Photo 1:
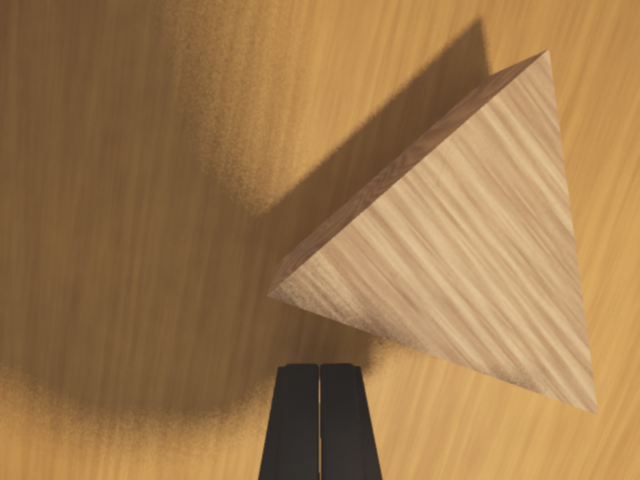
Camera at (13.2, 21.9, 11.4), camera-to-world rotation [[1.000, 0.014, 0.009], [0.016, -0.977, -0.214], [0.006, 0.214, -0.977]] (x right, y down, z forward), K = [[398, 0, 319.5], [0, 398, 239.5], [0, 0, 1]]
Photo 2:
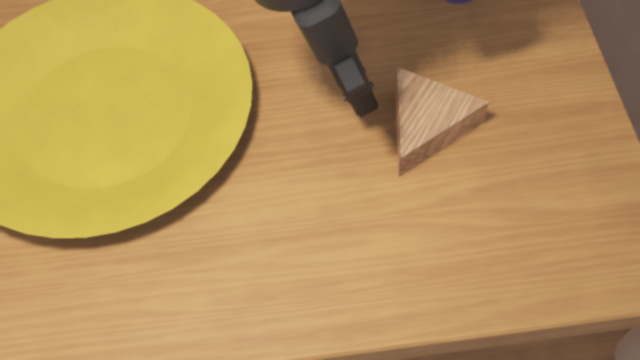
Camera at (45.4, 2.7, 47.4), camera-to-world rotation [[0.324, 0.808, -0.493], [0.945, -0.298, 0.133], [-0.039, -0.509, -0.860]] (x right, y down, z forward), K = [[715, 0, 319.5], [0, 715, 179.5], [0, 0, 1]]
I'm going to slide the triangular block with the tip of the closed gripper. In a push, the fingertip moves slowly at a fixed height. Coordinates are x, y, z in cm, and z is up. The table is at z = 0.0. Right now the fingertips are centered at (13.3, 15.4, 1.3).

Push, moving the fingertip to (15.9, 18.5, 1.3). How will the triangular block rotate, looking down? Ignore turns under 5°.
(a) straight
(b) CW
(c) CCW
a
